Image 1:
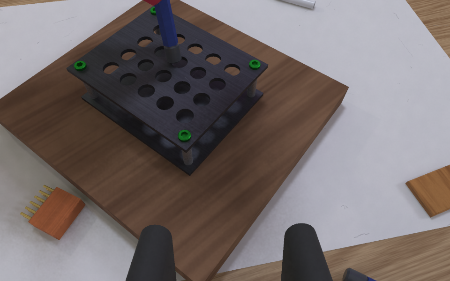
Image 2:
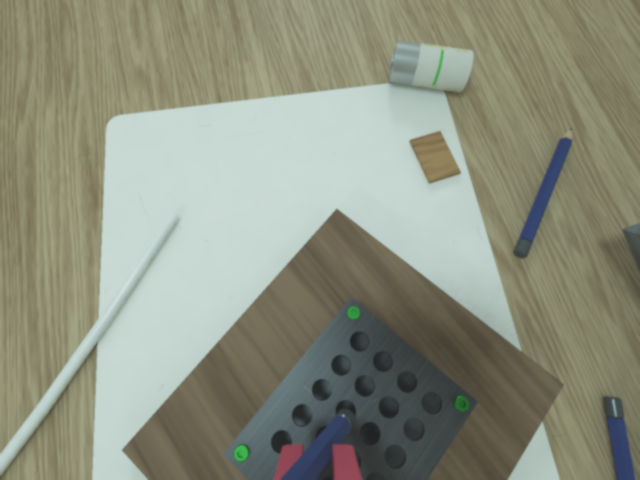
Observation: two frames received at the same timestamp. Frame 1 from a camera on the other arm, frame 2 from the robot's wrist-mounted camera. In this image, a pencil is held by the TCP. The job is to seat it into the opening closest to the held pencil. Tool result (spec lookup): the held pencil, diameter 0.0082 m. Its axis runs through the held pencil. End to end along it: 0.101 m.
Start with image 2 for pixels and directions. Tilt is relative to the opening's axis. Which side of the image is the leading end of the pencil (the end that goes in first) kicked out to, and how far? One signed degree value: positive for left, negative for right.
-17°
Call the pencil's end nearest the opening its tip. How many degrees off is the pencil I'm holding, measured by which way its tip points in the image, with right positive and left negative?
17°
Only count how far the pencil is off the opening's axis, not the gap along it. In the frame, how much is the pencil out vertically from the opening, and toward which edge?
2.7 mm, toward the bottom edge
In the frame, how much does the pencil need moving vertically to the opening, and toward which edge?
2.7 mm, toward the top edge
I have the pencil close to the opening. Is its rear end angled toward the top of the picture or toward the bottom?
Bottom
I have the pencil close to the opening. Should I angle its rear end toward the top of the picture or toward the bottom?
Top
